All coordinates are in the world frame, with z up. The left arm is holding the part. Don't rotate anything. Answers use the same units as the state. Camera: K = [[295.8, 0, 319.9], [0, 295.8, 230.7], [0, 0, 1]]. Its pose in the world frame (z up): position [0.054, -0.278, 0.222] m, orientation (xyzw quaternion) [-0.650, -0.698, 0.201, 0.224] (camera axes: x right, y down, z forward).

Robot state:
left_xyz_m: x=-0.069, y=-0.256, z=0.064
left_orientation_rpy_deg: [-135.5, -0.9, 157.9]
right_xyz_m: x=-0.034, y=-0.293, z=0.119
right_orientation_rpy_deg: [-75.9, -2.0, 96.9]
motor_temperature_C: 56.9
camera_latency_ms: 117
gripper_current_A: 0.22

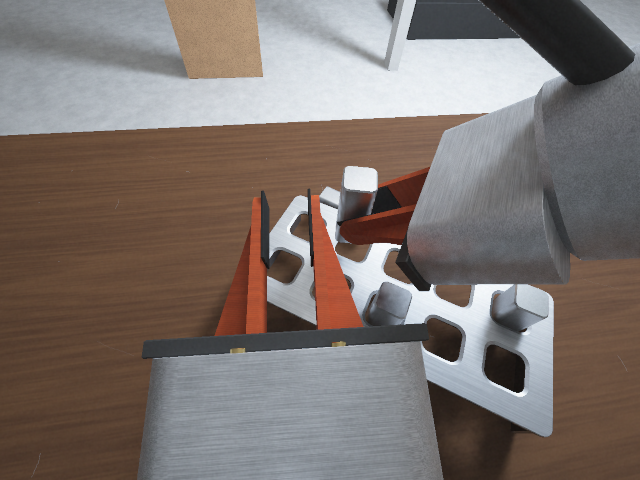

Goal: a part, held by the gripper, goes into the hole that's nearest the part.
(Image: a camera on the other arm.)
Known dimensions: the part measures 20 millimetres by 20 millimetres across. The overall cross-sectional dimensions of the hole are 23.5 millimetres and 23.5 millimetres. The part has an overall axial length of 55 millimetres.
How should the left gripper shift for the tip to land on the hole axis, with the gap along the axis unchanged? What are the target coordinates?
x=-0.068, y=-0.251, z=0.064
